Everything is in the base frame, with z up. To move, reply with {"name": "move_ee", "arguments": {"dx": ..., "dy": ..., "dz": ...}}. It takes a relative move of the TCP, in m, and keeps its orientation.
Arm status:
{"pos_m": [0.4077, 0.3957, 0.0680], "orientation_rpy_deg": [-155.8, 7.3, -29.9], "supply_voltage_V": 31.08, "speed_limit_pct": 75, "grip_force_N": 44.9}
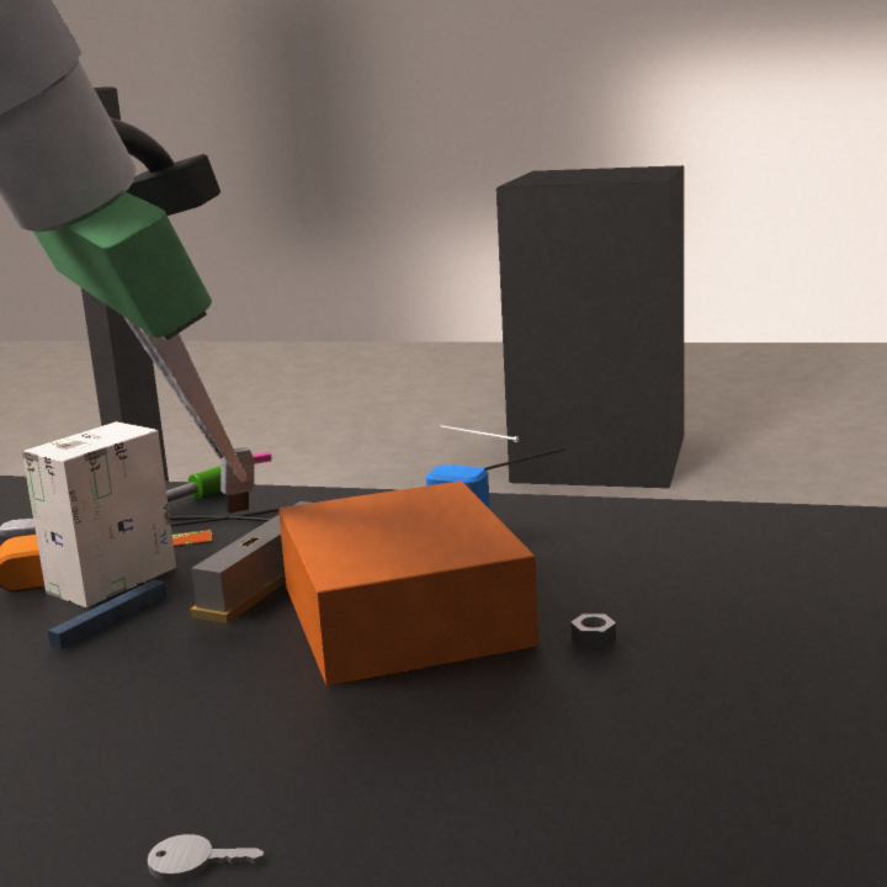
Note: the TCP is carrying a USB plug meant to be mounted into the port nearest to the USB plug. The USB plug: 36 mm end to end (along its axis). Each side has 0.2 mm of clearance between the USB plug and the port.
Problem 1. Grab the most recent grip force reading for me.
44.9 N
